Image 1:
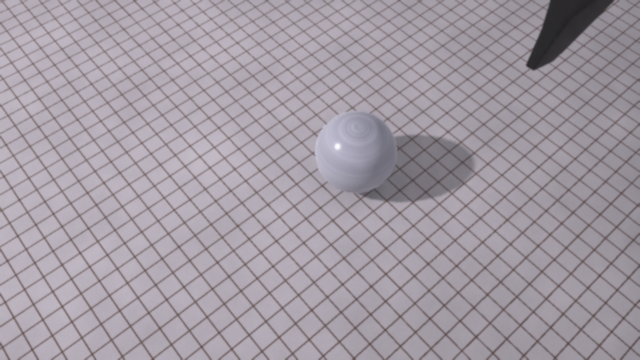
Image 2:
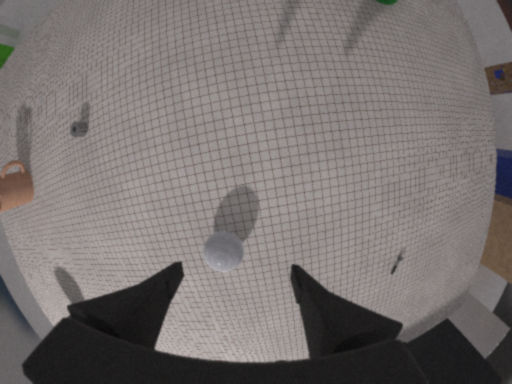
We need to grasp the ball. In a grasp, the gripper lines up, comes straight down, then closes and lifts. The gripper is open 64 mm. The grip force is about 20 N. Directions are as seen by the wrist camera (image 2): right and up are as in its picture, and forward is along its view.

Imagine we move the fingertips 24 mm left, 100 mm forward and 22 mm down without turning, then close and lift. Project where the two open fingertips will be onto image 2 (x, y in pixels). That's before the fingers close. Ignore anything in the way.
[195, 253] and [252, 255]

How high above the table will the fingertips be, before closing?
28 mm

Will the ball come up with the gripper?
Yes

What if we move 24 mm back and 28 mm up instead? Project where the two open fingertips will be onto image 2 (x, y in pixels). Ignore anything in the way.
[162, 231] and [301, 234]

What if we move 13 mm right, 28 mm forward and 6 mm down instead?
[213, 263] and [301, 263]

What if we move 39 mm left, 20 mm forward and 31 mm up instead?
[142, 212] and [227, 215]

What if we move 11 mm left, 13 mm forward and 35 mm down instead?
[179, 304] and [268, 309]

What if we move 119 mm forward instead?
[218, 231] and [273, 232]

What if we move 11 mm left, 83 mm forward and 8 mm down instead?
[201, 246] and [265, 247]

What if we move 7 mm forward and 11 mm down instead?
[188, 281] and [287, 283]

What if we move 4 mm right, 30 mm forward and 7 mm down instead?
[203, 264] and [289, 265]
